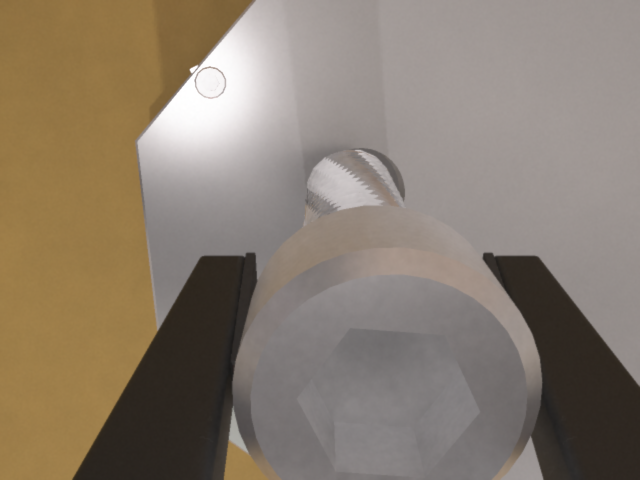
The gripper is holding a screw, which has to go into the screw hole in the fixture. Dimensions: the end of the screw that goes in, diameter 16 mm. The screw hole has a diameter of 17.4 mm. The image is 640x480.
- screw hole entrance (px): x=359, y=195
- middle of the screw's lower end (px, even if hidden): x=349, y=191
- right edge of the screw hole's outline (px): x=404, y=193
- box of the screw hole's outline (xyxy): [313, 148, 404, 240]
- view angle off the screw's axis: 13°
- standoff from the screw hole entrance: 2.4 mm
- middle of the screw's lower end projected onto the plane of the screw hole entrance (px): x=346, y=189
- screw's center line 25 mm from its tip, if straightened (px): x=385, y=217

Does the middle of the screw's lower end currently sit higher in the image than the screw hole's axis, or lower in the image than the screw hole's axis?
higher

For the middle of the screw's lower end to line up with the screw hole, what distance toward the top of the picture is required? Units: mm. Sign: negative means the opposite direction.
-1.0

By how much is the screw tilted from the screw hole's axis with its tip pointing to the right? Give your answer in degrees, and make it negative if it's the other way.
10

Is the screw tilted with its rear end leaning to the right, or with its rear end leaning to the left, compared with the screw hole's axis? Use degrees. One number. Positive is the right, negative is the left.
-10

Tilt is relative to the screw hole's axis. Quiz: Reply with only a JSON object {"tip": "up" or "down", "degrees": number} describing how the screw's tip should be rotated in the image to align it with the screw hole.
{"tip": "down", "degrees": 4}

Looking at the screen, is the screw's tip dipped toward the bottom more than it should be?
No
